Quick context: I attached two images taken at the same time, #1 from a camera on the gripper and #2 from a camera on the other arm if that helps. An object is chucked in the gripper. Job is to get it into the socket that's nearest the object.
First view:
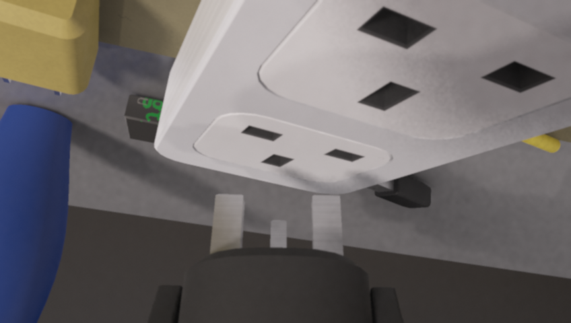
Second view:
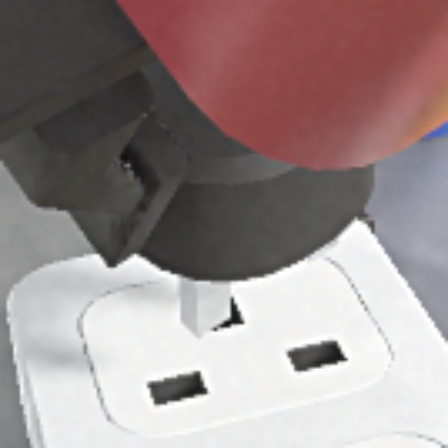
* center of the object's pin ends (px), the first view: (278, 213)
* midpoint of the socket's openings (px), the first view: (288, 154)
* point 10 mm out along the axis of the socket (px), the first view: (283, 192)
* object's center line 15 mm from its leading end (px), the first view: (277, 273)
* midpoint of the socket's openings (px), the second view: (231, 336)
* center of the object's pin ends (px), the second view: (221, 249)
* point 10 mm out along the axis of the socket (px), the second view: (226, 283)
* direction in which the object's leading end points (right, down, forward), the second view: [-0.01, 0.78, 0.63]
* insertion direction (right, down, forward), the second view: [0.06, 0.91, 0.42]
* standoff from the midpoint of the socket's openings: 15.4 mm
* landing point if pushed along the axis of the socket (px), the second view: (228, 331)
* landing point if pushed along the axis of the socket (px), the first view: (286, 155)

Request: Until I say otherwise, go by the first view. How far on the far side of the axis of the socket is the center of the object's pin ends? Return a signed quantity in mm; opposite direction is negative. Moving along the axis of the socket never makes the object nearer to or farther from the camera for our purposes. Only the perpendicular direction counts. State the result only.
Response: 1.3

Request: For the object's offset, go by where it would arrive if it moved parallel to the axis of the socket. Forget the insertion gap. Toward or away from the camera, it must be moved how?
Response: Toward the camera

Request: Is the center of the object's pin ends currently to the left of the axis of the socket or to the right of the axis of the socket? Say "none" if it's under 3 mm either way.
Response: none

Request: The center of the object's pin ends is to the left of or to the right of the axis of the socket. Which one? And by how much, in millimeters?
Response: 0.5 mm left

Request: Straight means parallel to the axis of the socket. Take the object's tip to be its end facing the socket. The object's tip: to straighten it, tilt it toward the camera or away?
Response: Toward, by 13.5°.

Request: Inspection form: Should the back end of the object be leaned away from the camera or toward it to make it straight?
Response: The back end should be leaned 13.5° away from the camera.

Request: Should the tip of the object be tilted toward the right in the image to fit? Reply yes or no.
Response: yes

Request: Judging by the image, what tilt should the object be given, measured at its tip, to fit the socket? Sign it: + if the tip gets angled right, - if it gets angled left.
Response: 5.7°

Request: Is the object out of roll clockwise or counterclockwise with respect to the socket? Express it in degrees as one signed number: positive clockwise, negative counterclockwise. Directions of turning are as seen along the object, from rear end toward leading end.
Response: -24.9

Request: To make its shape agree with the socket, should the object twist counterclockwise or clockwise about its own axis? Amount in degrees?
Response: 24.9 degrees clockwise
